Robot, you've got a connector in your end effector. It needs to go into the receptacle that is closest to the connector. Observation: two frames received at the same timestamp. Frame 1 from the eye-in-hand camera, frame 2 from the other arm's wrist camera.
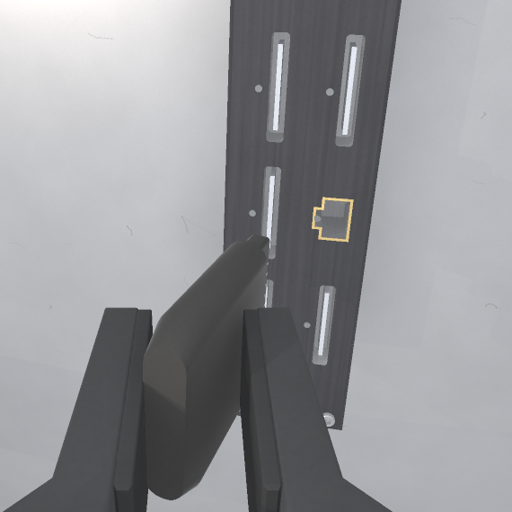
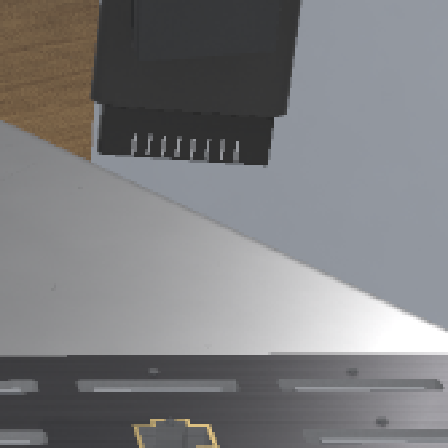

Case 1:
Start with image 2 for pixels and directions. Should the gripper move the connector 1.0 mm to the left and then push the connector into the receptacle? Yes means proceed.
No. Tilt the connector's tail end 2 degrees to the left and 14 degrees toward the viewer, pivoting on its tip. Then make that move, and slide it straight in.

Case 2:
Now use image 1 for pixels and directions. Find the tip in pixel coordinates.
(256, 296)

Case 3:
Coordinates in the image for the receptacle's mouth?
(269, 214)

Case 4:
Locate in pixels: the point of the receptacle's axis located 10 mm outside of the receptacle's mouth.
(267, 229)

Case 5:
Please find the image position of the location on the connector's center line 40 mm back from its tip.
(181, 402)

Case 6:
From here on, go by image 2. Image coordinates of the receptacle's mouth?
(157, 385)

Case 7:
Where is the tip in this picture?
(181, 158)

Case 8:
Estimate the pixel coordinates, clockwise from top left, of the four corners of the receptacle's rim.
(75, 380), (236, 379), (241, 391), (78, 392)

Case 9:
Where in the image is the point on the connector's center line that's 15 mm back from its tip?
(191, 74)

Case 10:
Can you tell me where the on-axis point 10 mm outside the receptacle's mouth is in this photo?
(161, 338)

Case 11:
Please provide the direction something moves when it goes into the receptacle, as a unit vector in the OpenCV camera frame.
[0.03, 0.91, 0.42]

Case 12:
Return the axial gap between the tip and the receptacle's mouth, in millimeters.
45.8 mm

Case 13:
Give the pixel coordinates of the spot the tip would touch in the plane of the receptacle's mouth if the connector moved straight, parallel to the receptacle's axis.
(163, 385)

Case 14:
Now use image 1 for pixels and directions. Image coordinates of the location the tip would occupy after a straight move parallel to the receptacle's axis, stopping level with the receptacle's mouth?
(270, 211)
